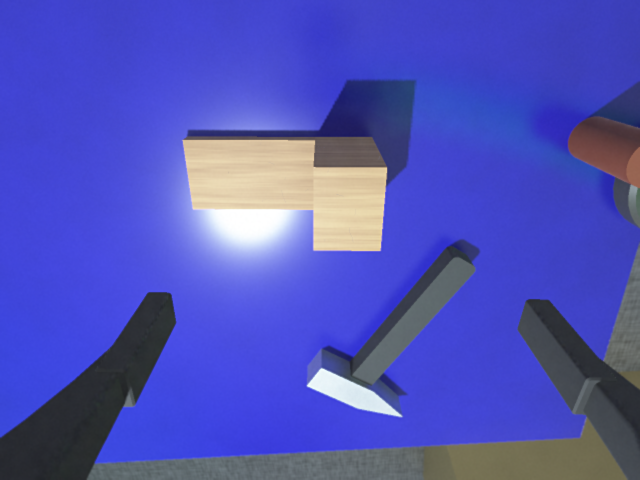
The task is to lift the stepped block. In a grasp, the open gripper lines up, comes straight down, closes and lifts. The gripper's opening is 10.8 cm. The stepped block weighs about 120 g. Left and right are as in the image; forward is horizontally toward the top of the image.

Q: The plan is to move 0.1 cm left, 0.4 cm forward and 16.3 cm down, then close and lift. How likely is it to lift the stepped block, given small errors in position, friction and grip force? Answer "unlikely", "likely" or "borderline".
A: likely

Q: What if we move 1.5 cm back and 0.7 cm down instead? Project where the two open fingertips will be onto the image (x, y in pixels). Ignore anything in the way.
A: (188, 332) and (502, 338)

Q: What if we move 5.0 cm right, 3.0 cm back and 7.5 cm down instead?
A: (329, 268) and (540, 272)

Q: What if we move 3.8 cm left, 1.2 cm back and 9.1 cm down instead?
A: (162, 221) and (367, 226)

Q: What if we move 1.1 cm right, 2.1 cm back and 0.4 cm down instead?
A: (221, 350) and (535, 356)
